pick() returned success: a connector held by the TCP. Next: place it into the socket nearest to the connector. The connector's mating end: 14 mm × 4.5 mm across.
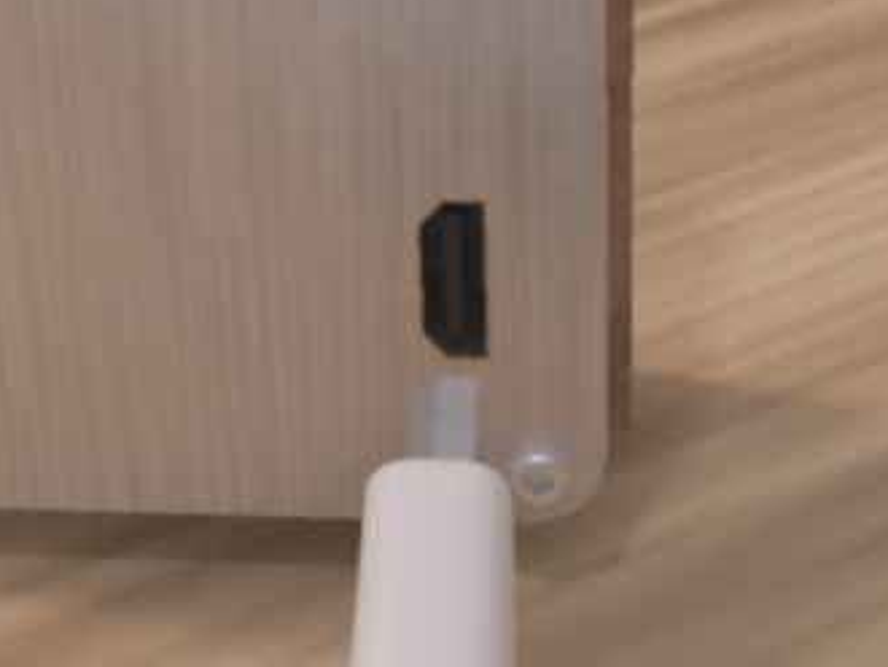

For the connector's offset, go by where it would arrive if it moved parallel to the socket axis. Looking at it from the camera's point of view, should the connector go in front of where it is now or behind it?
behind
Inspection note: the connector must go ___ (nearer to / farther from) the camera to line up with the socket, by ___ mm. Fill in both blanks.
Farther from, 2.3 mm
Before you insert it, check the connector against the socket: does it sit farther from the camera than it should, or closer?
Closer
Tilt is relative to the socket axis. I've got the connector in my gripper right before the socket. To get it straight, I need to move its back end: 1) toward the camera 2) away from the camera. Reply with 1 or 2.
1
